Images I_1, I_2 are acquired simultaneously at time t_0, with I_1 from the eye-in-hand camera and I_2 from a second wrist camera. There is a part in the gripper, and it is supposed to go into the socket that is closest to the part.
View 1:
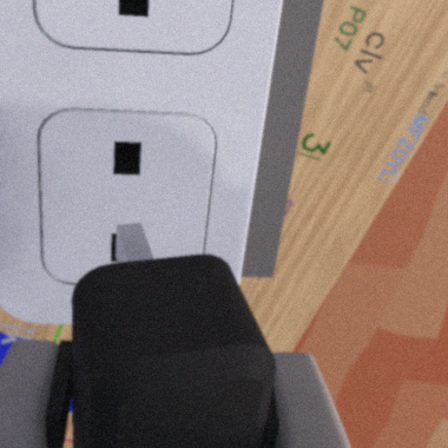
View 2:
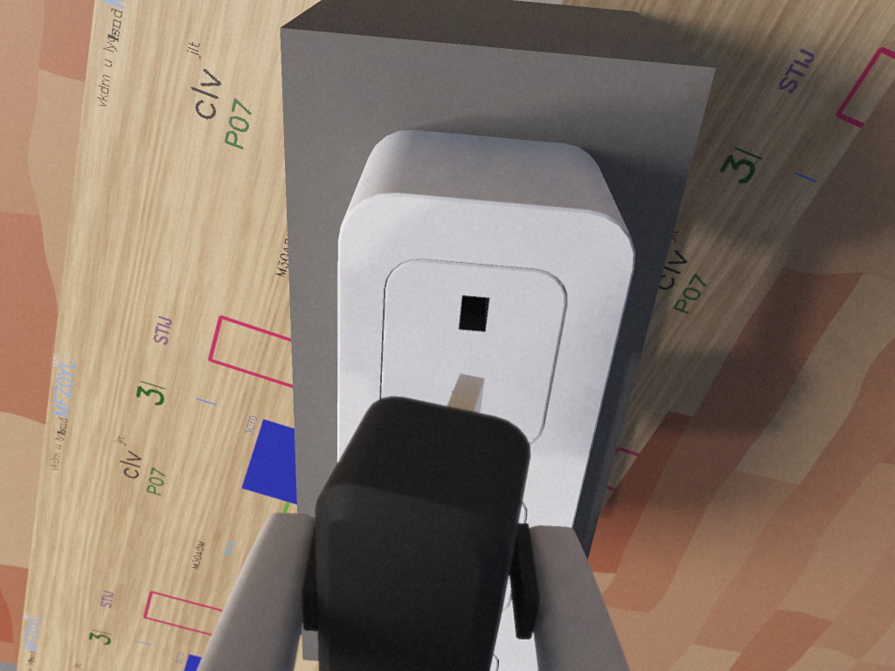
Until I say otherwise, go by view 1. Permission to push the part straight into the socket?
Not yet. Swing the part's rear end 12 degrees left, pivoting on its leading end. Then slide it straight in.
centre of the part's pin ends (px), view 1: [125, 288]
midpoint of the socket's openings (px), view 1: [125, 205]
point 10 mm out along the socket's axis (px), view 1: [124, 234]
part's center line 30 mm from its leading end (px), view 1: [165, 430]
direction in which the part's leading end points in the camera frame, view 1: [-0.26, -0.51, 0.82]
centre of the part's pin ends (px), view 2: [464, 443]
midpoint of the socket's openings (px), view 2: [468, 362]
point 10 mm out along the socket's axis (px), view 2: [468, 391]
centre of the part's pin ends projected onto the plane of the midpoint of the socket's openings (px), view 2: [466, 361]
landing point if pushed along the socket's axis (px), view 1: [127, 205]

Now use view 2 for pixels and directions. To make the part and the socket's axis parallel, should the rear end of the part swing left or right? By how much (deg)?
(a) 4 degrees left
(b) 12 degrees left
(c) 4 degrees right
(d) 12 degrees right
d

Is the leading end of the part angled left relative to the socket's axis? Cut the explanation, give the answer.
no
